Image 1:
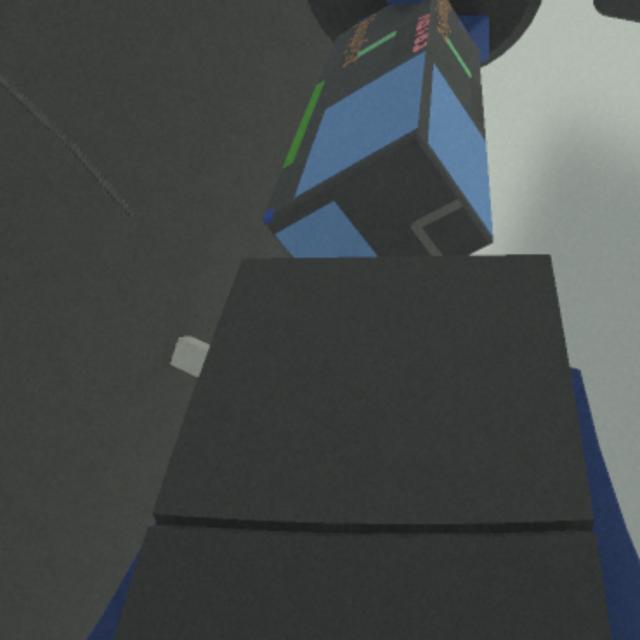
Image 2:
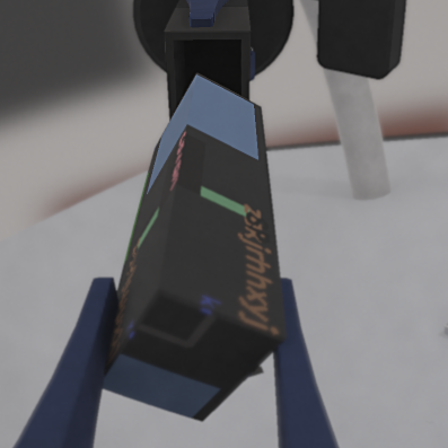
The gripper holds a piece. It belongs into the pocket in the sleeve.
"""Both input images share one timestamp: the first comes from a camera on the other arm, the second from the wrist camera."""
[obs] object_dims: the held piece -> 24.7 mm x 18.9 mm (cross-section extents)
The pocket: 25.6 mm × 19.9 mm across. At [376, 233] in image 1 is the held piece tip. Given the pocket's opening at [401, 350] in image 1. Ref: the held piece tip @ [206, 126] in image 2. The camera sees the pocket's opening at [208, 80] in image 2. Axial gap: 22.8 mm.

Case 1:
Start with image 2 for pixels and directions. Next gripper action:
Turn the piece 30° anticlockwise, as seen from its tail end. Move the piece 1.1 mm to the left and 4.4 mm nearer to the camera. Then push it straight in.
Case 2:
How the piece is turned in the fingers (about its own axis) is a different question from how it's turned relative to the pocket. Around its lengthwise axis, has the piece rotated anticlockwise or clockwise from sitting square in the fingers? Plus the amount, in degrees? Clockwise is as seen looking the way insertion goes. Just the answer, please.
30° clockwise
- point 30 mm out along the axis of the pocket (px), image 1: [413, 208]
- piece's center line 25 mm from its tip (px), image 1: [390, 149]
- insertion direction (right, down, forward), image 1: [0.01, 0.54, -0.84]
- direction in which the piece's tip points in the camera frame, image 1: [0.01, 0.54, -0.84]
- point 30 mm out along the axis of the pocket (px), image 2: [202, 122]
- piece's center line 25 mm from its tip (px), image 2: [201, 175]
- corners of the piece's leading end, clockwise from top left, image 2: [197, 74], [259, 106], [214, 174], [156, 146]
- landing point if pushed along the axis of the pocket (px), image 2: [210, 94]
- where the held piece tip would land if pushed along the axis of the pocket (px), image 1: [359, 346]
